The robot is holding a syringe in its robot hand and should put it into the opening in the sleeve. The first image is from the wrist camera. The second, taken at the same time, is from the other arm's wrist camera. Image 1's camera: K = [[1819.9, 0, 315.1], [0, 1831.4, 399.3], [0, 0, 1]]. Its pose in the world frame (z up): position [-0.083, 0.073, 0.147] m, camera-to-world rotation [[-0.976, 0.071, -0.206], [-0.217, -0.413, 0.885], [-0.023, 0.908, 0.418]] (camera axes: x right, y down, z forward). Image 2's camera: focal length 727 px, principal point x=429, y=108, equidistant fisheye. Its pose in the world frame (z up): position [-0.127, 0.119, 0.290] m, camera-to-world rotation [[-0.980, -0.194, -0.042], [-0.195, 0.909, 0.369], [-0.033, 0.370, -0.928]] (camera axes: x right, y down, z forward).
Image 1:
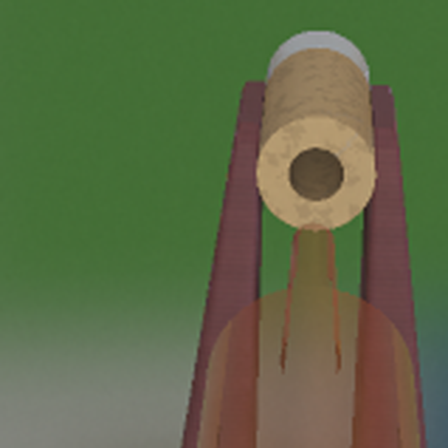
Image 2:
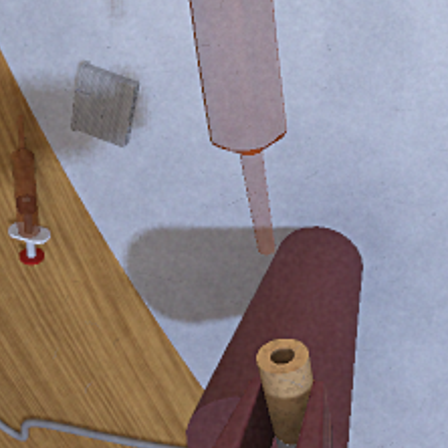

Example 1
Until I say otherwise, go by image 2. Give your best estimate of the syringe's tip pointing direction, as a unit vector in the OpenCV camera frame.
[0.03, 0.92, 0.40]
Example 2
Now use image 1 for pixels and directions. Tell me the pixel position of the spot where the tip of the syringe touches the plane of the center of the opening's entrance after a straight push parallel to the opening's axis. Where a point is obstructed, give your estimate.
x=315, y=141
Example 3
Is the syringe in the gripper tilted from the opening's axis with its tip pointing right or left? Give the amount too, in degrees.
0°
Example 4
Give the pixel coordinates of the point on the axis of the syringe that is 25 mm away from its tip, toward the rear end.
x=309, y=406
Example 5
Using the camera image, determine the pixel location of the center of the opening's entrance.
x=316, y=174
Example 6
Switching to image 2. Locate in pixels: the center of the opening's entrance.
x=282, y=355
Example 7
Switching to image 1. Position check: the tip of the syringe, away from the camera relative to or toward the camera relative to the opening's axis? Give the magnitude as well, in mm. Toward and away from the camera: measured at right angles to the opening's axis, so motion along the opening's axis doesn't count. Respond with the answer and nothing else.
Toward, 2.8 mm
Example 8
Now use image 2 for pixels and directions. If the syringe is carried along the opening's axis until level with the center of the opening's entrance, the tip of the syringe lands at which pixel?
x=284, y=345
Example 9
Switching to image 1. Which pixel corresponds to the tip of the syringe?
x=313, y=242
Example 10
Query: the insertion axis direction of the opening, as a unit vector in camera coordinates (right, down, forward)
[0.01, -0.45, 0.89]
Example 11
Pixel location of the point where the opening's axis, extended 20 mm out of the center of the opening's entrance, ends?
x=314, y=270
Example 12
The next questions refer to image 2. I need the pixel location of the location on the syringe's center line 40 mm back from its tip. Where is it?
x=233, y=19
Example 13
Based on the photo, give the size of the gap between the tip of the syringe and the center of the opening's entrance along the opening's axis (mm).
21.7 mm
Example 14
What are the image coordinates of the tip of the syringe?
x=266, y=250
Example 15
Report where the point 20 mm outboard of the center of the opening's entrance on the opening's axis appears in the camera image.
x=265, y=267
